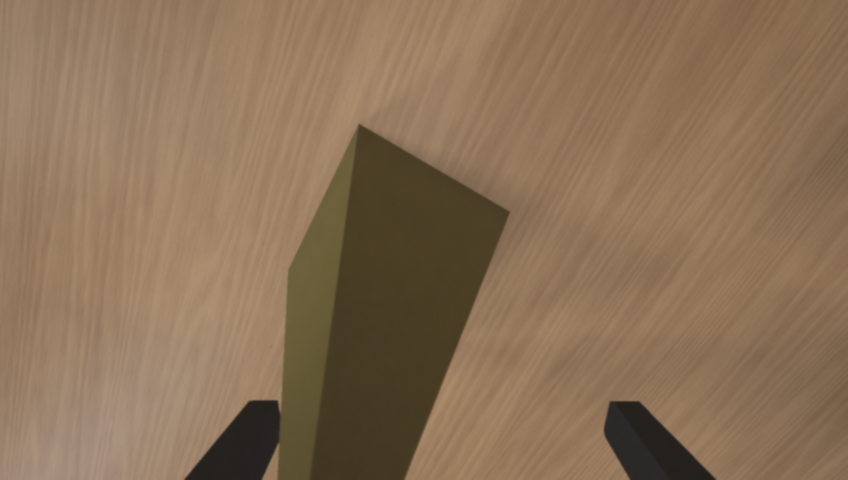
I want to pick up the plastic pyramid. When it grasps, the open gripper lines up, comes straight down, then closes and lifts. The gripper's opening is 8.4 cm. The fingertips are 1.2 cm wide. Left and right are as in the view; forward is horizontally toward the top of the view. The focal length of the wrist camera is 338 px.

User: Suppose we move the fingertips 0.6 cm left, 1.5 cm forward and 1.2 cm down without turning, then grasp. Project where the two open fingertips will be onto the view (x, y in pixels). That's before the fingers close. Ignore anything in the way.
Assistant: (269, 336) and (573, 337)

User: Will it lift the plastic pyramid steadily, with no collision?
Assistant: No
